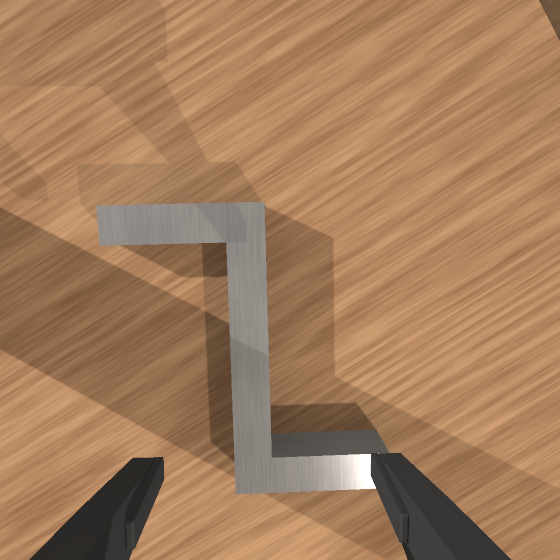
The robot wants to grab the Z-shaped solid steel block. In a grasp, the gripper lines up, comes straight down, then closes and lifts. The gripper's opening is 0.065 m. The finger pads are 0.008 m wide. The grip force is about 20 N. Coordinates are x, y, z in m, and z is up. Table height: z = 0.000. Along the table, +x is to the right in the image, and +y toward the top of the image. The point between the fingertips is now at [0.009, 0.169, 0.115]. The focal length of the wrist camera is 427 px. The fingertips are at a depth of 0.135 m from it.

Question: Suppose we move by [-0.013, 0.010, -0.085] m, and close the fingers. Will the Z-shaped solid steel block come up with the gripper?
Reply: No.

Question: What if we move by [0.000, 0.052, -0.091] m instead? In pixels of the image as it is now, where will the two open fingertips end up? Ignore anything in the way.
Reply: [204, 276] and [330, 276]

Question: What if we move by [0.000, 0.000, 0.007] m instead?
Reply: [158, 481] and [376, 476]
